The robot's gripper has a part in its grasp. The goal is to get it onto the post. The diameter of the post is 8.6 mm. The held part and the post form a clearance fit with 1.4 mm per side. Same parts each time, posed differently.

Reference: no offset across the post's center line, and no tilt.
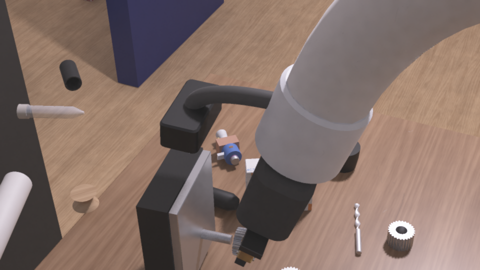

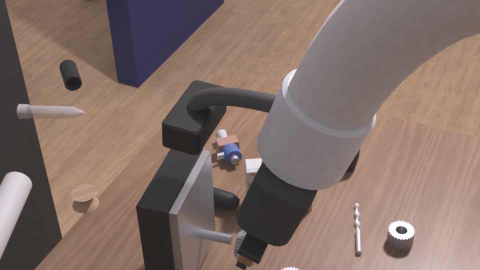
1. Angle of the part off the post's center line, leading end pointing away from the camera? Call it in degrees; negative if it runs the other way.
2

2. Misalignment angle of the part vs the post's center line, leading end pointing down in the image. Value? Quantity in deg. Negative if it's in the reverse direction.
-2

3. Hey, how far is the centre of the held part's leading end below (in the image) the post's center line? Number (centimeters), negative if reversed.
0.20

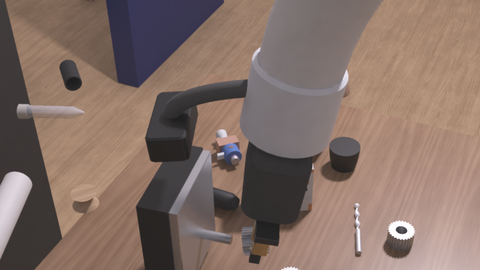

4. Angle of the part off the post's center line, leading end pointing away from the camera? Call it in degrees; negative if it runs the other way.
-2

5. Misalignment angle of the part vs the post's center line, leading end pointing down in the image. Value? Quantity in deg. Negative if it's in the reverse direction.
16

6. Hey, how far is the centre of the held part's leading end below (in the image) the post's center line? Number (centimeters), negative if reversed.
-0.11

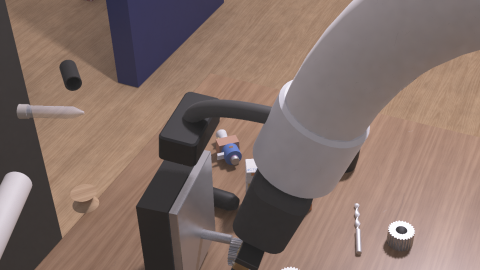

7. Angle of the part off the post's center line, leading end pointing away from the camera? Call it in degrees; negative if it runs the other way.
-1

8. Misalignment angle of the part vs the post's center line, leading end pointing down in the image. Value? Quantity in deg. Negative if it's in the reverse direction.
1

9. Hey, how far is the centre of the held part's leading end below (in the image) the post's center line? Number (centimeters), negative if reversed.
0.99

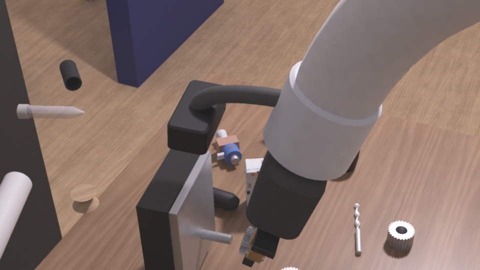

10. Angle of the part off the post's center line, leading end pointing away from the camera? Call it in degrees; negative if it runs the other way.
-3

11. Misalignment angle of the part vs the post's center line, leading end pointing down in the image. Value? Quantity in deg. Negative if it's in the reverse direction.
-9

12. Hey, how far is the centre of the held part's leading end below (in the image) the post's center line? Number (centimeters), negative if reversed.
-0.25

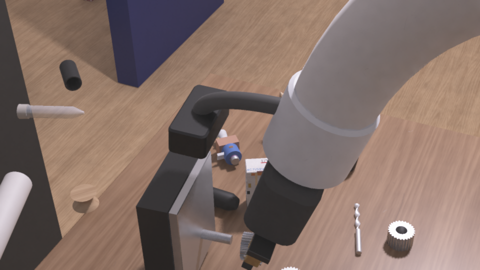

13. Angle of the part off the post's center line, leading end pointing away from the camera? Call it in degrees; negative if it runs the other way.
-3

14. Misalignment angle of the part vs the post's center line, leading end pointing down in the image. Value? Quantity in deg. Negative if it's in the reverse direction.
5

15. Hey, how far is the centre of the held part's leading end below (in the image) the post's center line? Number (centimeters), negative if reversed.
0.31

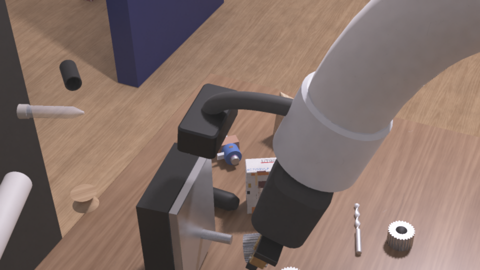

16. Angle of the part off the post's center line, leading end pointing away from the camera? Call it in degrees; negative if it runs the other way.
-3

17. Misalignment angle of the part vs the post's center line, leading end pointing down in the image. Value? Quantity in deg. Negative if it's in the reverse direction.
16

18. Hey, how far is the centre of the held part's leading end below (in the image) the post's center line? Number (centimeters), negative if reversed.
0.49

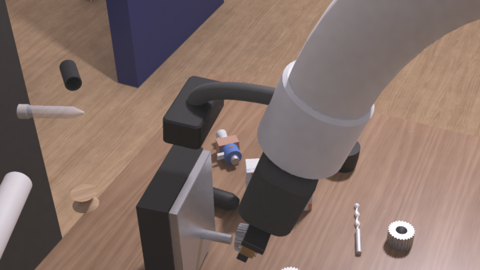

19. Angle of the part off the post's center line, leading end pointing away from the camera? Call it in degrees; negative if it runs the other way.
0

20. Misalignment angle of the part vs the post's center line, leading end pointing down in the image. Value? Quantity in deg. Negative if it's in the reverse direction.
0

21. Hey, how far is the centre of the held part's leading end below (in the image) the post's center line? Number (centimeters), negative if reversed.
-0.39
